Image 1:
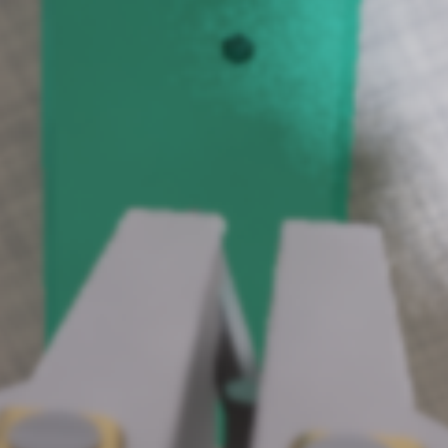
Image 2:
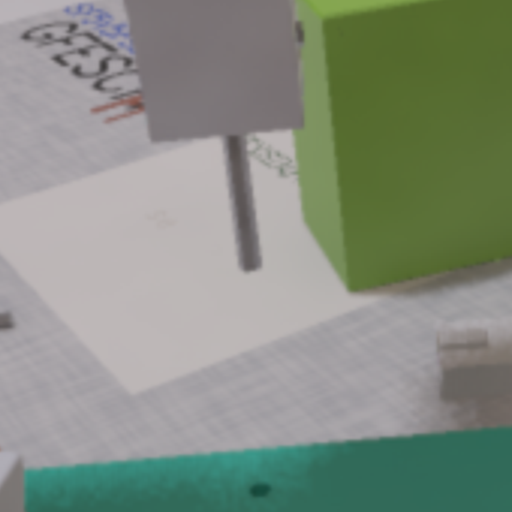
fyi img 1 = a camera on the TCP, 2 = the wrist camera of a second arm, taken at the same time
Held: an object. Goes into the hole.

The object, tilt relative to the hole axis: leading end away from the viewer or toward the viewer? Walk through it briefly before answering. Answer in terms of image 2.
If it were straight, the object would be seen about 62° from end-on
It's seen about 75° from end-on
Its tail end leans 75 - 62 = 13° away from the viewer, so its leading end points toward the viewer
Final answer: toward
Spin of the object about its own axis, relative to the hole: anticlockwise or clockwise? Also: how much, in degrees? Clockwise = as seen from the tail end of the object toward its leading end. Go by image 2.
Unclear from this view: probably between 22° clockwise and 8° anticlockwise. I'd look again from closer, or from another side.
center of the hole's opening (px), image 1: (237, 49)
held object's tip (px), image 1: (194, 224)
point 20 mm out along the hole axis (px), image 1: (219, 113)
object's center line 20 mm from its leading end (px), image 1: (225, 336)
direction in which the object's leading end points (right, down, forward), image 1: [-0.17, -0.34, 0.92]
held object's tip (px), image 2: (250, 269)
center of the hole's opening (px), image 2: (260, 489)
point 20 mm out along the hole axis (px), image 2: (243, 380)
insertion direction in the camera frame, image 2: [0.09, 0.83, 0.54]
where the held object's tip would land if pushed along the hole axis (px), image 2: (282, 488)
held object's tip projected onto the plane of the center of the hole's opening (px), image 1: (234, 79)
